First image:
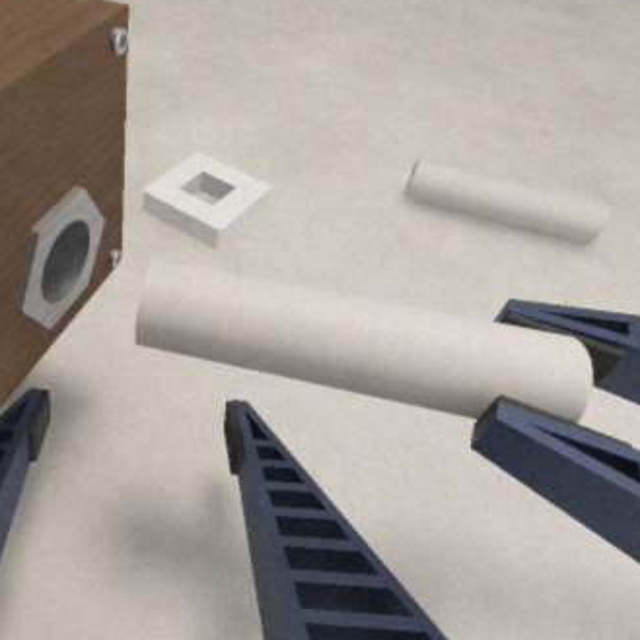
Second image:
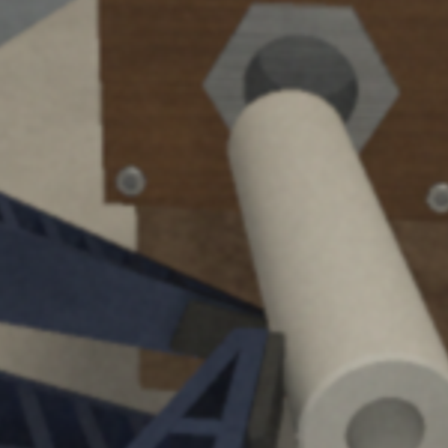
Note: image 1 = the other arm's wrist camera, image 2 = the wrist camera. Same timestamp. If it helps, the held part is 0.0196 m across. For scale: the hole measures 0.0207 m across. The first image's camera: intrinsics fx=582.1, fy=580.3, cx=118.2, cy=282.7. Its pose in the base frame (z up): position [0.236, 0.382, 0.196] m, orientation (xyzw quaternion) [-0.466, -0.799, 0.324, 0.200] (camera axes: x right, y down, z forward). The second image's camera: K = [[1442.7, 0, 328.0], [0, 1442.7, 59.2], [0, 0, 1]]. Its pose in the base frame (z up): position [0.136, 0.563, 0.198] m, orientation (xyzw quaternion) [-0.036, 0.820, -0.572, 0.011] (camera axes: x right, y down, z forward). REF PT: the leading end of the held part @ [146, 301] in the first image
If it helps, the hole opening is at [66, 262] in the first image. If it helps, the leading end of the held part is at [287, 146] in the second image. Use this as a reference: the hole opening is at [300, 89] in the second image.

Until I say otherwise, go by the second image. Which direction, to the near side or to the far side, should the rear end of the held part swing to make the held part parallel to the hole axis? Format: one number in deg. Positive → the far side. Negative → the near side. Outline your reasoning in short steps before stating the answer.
Leading end at [287, 146]
50 mm back along its center line: [337, 291]
If it were straight, that would be at [250, 297]
The difference has a component of 21.4 px to the near side
At about 6.62 px/mm, that's 21.4 / 6.62 = 3.2 mm
Its rear end leans asin(3.2 / 50) = 4° that way, so its leading end points to the far side
=> 4
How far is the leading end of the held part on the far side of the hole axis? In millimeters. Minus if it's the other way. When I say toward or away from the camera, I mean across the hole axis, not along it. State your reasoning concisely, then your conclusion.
The second image: leading end at [287, 146], hole at [300, 89]
The first image: leading end at [146, 301], hole at [66, 262]
Let g be the gap along the axis, d the offset away from the second image's camera, and s the offset to the right in the second image
s ≈ 0.3 mm
In the second image it looks 9.6 mm out along the axis: 0.37 g + 0.93 d = 9.6
In the first image it looks 19.4 mm out along the axis: 0.91 g + 0.25 d + 0.34 s = 19.4
Solving: g = 20.6 mm, d = 2.1 mm
=> 2.1
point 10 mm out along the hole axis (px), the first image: [104, 277]
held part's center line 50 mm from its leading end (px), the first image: [383, 350]
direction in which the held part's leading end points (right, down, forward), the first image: [-0.96, -0.19, 0.19]
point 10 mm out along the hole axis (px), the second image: [295, 110]
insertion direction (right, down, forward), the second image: [0.07, -0.34, 0.94]
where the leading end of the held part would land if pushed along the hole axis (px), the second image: [299, 100]
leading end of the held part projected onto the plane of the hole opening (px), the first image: [66, 269]
